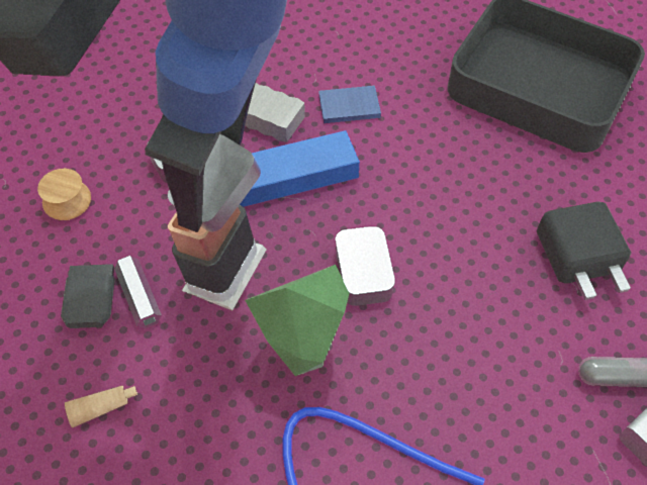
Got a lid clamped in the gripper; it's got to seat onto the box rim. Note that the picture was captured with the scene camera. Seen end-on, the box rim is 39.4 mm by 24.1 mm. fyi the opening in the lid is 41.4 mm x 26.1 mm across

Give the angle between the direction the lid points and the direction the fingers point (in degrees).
19°
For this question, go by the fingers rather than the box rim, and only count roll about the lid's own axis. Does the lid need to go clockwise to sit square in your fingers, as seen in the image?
No
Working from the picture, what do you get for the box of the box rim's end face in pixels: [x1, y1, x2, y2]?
[165, 177, 235, 240]
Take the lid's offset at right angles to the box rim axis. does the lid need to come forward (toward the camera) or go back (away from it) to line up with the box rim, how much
back, 6.3 mm
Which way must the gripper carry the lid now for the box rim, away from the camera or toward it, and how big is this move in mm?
Away from the camera, 6.3 mm.
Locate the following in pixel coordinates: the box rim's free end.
(200, 208)
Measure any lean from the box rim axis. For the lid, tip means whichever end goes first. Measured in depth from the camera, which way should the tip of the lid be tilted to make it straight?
Toward the camera
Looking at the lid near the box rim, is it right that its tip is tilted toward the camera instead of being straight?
No
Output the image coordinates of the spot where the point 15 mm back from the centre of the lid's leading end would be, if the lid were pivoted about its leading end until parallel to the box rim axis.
(213, 171)
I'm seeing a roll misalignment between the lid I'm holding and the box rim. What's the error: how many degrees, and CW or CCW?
14° CW
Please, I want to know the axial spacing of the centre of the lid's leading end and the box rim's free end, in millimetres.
17.8 mm
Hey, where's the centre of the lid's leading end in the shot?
(219, 188)
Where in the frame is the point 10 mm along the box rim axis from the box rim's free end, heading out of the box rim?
(196, 197)
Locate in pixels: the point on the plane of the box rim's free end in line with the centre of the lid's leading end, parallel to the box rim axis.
(225, 208)
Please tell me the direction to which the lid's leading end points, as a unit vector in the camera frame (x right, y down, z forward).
[0.15, 0.32, 0.93]
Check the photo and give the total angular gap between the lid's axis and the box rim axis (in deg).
17°
